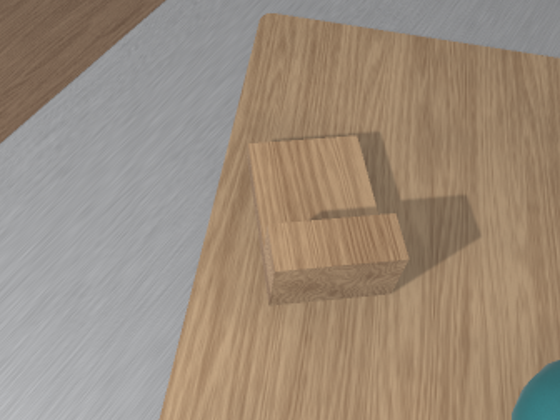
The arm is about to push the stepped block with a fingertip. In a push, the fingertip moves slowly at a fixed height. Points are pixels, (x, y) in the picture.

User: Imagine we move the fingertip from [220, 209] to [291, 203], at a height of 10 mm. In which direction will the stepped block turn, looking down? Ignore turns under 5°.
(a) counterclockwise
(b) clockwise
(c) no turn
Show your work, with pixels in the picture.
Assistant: In the picture, it goes mostly right.
The center of mass is at [321, 227].
The push's line passes above the center of mass.
Pushing right, above the center of mass, turns it clockwise.
Answer: b
